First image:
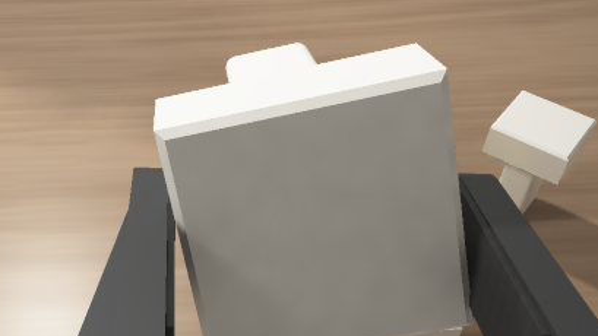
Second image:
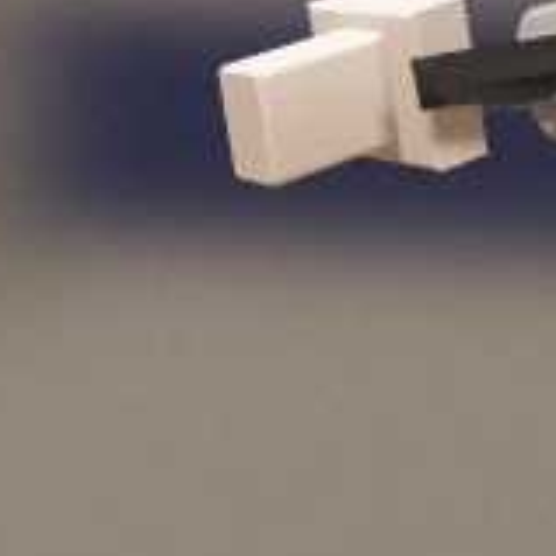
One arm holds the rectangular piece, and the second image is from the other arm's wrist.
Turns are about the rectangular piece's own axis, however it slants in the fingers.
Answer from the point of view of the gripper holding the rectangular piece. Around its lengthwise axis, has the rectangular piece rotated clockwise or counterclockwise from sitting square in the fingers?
counterclockwise
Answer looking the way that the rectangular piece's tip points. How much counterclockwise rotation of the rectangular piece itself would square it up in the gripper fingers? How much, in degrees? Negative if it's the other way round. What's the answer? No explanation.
-14
